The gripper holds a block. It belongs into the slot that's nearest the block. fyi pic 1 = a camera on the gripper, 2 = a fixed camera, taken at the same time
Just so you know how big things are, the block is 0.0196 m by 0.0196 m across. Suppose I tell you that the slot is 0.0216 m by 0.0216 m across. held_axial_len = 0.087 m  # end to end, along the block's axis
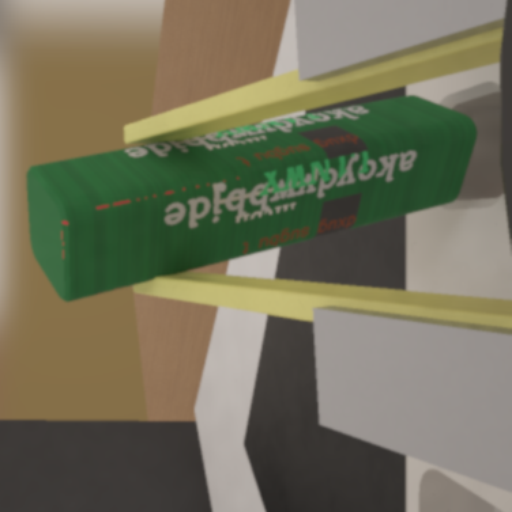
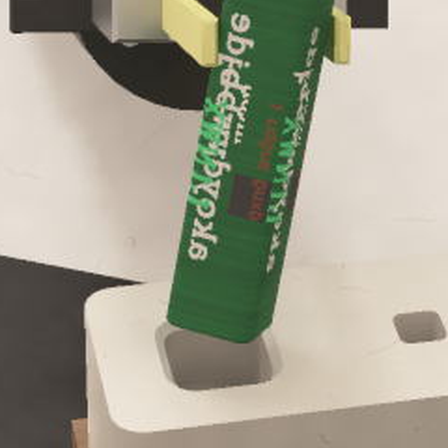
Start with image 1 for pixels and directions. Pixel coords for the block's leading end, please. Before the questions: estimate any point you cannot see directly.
(430, 148)
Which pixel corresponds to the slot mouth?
(466, 148)
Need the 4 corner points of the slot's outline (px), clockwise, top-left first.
(436, 107), (500, 86), (501, 196), (437, 201)
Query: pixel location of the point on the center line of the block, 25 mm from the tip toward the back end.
(335, 169)
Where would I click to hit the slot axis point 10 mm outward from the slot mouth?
(419, 147)
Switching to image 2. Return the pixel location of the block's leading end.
(219, 323)
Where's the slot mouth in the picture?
(218, 349)
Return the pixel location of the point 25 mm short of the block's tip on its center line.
(239, 213)
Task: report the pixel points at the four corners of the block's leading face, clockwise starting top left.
(164, 323), (192, 301), (271, 323), (246, 346)
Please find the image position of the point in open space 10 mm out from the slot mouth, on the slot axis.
(219, 313)
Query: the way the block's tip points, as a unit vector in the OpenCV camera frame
[-0.21, 0.94, 0.27]
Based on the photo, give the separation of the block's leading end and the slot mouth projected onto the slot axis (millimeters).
7.5
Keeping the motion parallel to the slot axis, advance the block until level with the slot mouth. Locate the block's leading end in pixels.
(218, 350)
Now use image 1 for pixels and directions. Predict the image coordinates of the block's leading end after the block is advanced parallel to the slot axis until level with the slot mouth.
(465, 148)
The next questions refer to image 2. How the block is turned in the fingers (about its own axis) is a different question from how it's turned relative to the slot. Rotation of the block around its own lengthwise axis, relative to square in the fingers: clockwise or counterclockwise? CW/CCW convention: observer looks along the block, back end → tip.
Clockwise
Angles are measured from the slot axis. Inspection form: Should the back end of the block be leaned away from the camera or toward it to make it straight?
The back end should be leaned 19.0° toward the camera.
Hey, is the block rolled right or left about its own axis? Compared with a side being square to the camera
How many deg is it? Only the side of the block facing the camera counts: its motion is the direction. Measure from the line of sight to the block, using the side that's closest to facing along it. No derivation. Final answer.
15.0° left
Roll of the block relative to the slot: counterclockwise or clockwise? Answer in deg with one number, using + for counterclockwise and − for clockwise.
-30.9
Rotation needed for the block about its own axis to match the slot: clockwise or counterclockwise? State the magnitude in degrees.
30.9° counterclockwise
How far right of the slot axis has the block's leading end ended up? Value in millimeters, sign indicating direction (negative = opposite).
0.0
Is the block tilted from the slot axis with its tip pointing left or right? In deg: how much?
9.3° left
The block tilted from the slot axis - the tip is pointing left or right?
Left
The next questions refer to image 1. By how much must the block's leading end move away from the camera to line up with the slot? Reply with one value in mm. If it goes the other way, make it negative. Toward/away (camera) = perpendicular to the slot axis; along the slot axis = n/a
-0.3
